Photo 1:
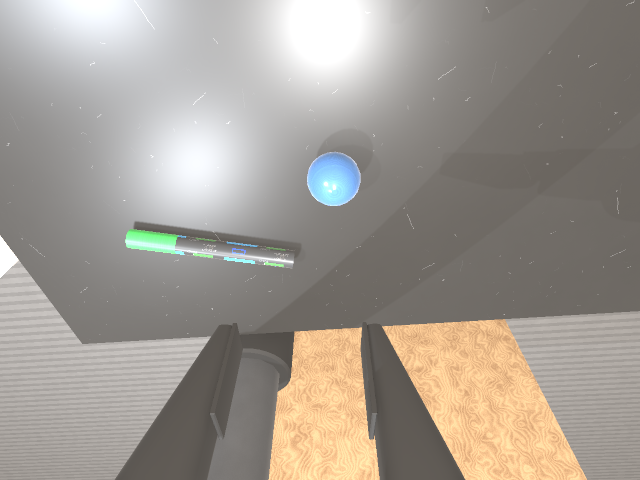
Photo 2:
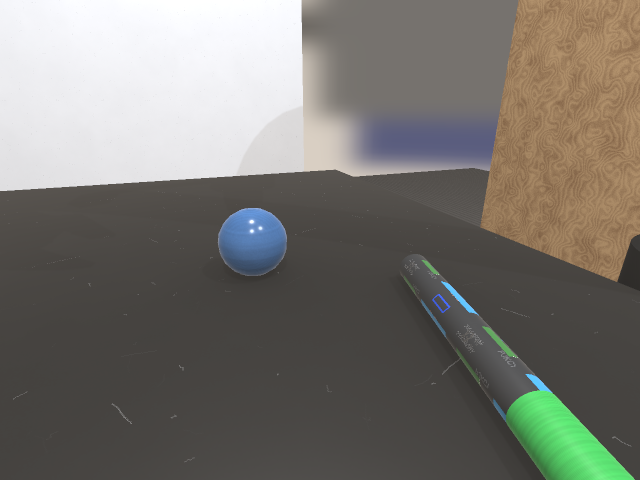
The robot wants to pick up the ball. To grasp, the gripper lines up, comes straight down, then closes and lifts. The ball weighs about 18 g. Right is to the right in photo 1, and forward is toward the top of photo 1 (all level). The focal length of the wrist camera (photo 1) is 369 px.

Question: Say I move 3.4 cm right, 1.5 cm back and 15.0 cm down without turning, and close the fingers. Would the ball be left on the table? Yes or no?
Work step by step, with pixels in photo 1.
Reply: Open fingertips: (328, 181) and (390, 180)
Their height above the table: 2.3 cm
Way in: a finger hits the ball at (328, 191).
Answer: Yes

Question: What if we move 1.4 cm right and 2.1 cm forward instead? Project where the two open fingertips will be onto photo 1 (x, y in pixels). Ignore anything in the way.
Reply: (274, 296) and (408, 295)

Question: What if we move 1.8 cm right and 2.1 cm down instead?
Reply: (293, 295) and (400, 294)

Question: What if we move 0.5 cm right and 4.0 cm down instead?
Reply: (268, 265) and (366, 264)
